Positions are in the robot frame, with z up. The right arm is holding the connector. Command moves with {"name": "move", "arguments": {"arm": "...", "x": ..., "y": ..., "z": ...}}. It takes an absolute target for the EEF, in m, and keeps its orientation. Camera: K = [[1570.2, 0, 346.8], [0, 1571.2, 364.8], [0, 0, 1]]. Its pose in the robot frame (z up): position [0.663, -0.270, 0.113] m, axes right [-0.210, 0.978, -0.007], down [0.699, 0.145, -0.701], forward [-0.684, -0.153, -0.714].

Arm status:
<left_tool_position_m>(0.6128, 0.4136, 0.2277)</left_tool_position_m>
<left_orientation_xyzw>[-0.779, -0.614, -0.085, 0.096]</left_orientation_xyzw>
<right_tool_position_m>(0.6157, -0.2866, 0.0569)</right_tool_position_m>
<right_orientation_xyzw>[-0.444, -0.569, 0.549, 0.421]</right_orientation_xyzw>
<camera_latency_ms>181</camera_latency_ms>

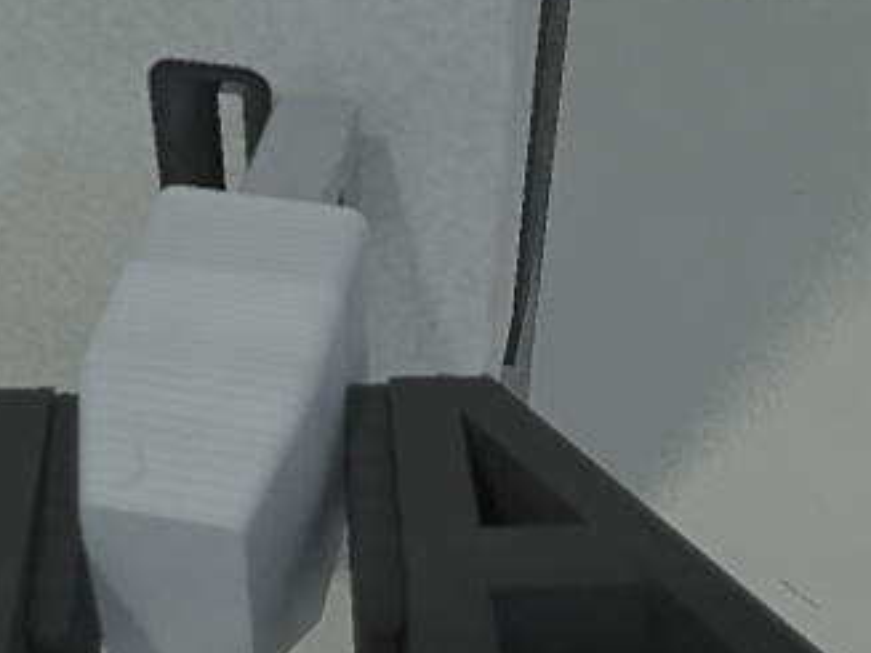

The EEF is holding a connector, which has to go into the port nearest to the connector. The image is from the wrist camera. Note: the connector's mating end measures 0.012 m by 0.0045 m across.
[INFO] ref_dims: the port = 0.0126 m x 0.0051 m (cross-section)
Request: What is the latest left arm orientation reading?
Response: [-0.779, -0.614, -0.085, 0.096]
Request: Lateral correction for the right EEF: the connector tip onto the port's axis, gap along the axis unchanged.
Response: {"name": "move", "arguments": {"arm": "right", "x": 0.6157, "y": -0.2934, "z": 0.0553}}
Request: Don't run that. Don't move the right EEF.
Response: {"name": "move", "arguments": {"arm": "right", "x": 0.6157, "y": -0.2866, "z": 0.0569}}
